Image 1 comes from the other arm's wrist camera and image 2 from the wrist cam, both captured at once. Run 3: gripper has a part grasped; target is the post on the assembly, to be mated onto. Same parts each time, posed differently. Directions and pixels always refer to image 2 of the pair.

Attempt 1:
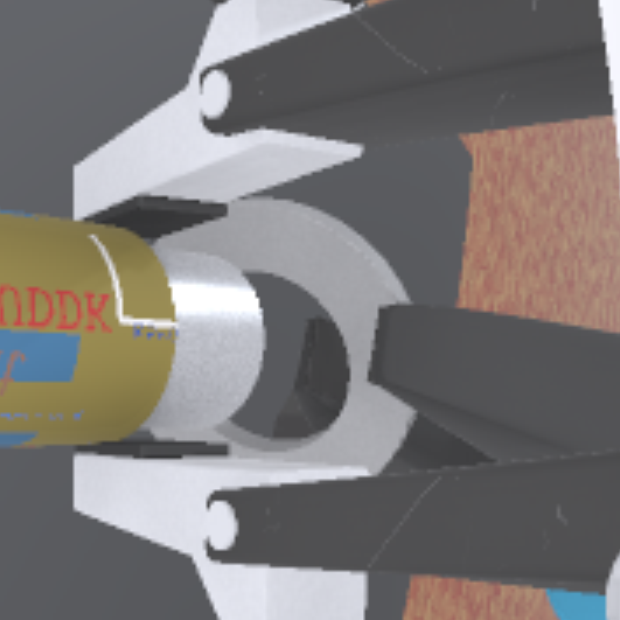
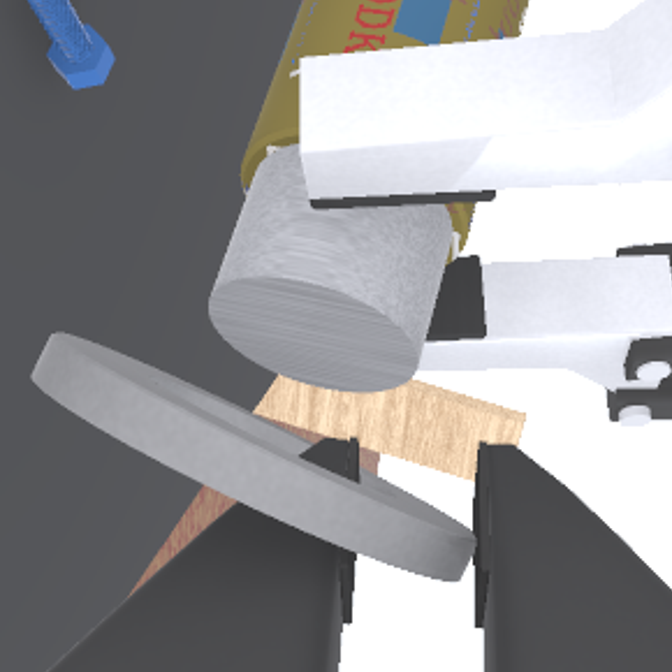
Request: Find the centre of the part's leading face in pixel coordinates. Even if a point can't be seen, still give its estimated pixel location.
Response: [275, 436]

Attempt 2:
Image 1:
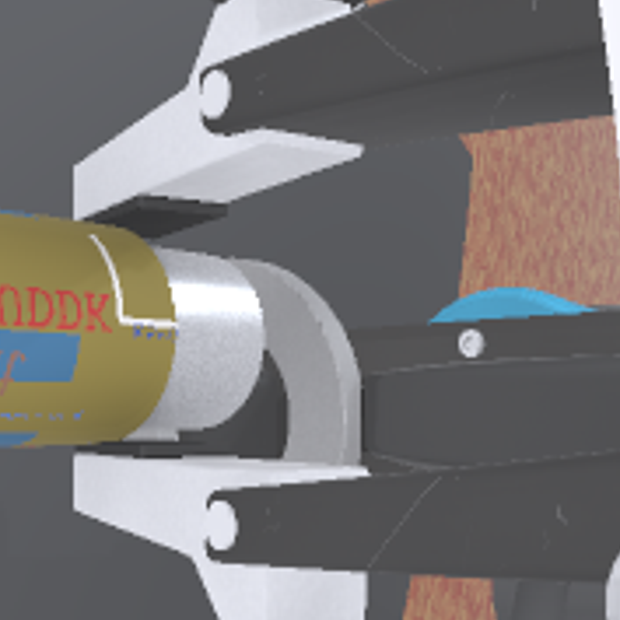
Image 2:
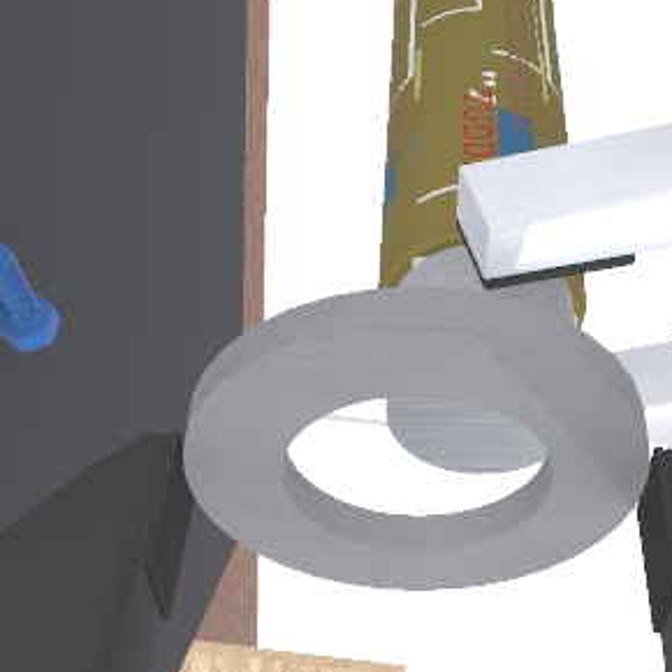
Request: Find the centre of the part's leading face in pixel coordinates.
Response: [418, 444]
